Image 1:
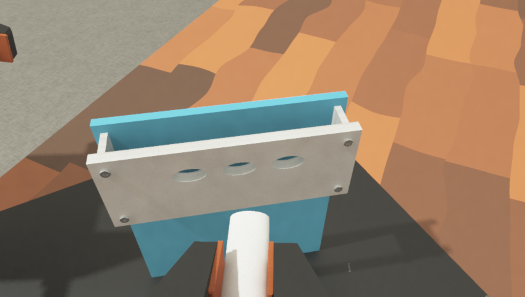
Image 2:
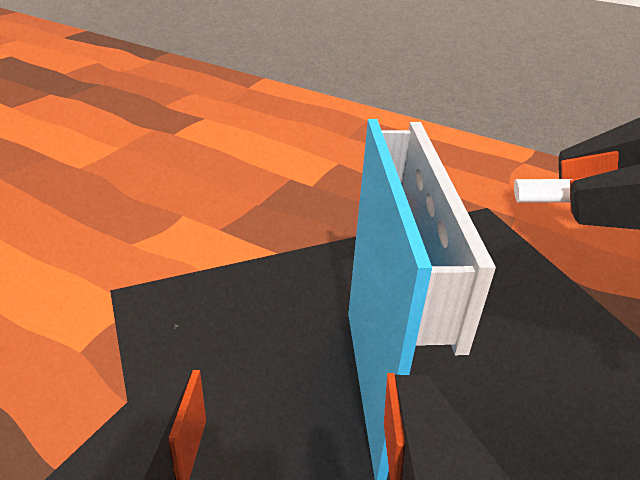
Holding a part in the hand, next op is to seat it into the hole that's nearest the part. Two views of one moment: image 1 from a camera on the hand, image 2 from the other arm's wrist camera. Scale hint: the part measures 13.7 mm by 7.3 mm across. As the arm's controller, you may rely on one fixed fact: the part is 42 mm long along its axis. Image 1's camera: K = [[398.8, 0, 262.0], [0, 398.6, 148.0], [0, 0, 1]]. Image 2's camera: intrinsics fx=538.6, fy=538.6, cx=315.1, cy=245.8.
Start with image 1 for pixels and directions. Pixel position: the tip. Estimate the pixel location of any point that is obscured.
(249, 218)

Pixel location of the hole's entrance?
(239, 168)

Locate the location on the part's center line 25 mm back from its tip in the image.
(245, 280)

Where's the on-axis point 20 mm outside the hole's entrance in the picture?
(246, 207)

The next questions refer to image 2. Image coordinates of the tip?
(516, 190)

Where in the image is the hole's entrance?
(442, 204)

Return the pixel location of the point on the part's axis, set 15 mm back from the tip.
(555, 190)

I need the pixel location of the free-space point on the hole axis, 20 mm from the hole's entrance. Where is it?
(489, 204)

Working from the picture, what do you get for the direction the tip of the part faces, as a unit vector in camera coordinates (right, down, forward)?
[-0.99, -0.01, 0.16]

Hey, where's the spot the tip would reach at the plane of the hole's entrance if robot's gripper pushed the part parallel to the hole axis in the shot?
(445, 191)

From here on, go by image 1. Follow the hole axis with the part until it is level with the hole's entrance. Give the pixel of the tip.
(238, 157)

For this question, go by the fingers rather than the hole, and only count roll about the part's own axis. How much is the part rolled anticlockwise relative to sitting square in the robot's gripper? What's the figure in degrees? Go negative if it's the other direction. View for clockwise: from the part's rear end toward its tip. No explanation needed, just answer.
0

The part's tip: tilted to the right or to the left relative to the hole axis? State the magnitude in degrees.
right, 11°

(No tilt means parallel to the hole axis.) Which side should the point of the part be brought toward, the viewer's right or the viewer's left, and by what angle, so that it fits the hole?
The viewer's left, 11°

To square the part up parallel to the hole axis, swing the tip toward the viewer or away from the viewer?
toward

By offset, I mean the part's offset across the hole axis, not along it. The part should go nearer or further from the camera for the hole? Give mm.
Further, 7 mm.

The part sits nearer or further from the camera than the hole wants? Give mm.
Nearer, 7 mm.

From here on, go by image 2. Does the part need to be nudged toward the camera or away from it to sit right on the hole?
Away from it

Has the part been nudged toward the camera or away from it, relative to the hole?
Toward it

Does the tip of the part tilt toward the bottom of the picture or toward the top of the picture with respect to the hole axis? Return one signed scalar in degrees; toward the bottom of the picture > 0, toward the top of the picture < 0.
0

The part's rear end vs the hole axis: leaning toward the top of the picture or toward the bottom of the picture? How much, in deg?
0°
